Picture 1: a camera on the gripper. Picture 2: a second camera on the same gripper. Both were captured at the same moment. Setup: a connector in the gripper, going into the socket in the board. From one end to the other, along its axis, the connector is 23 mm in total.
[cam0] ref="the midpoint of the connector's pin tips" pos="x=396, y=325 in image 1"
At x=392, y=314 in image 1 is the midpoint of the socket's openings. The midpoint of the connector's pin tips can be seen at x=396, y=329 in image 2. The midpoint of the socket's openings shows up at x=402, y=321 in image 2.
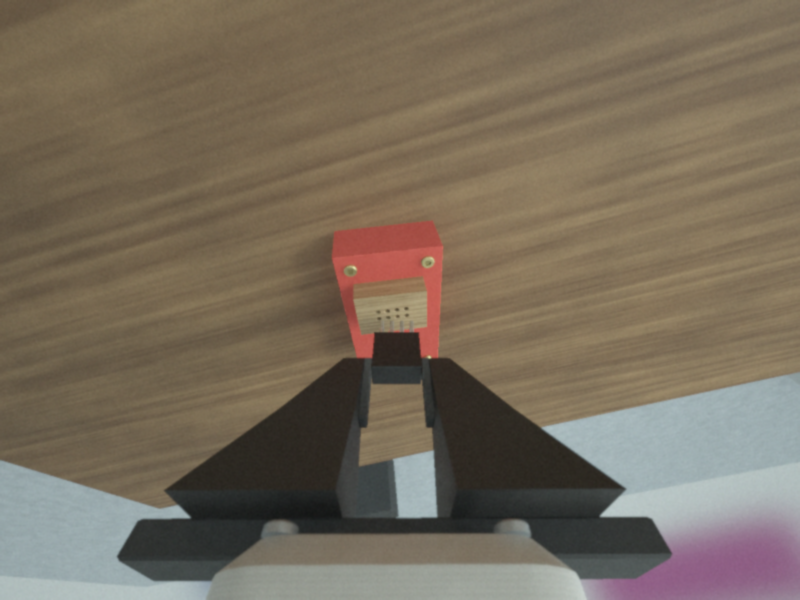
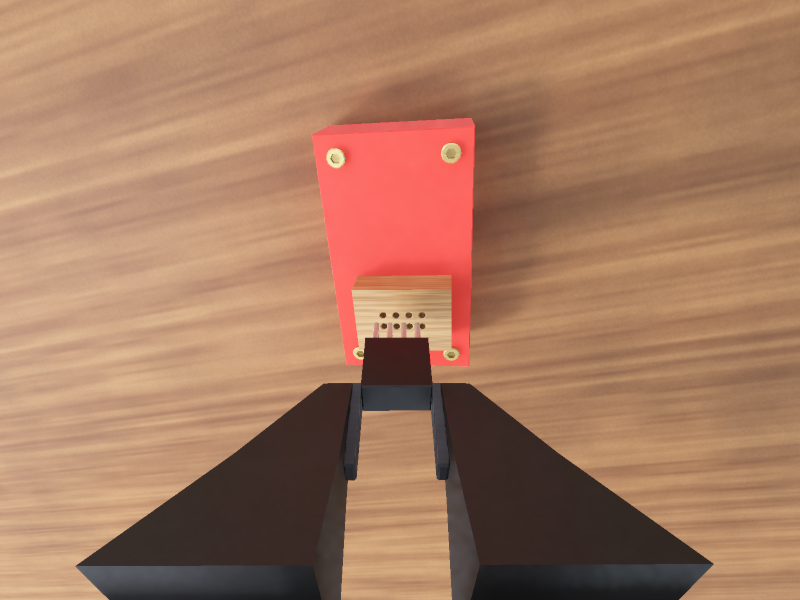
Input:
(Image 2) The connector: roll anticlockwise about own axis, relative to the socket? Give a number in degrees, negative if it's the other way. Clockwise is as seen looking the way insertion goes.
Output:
-4.0

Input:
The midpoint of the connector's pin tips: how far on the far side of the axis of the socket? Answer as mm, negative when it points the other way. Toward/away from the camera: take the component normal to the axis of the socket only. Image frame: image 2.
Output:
-0.5

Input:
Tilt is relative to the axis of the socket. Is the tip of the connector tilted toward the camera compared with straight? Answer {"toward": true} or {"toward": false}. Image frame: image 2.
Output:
{"toward": true}

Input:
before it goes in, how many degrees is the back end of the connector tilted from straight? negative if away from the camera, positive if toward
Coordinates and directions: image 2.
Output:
-5.6°

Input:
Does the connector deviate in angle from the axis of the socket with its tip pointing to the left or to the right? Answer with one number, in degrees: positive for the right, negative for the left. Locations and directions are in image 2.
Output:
-6.9
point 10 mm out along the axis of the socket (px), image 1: x=395, y=334
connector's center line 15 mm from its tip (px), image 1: x=396, y=356
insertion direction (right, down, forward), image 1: [-0.11, -0.67, 0.74]
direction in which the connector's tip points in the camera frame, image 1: [-0.01, -0.58, 0.81]
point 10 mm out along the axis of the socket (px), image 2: x=399, y=342
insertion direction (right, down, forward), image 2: [0.10, -0.48, 0.87]
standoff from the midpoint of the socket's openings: 5.3 mm
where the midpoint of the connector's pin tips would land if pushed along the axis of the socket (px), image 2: x=398, y=318
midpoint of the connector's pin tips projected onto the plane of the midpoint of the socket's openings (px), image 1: x=395, y=315
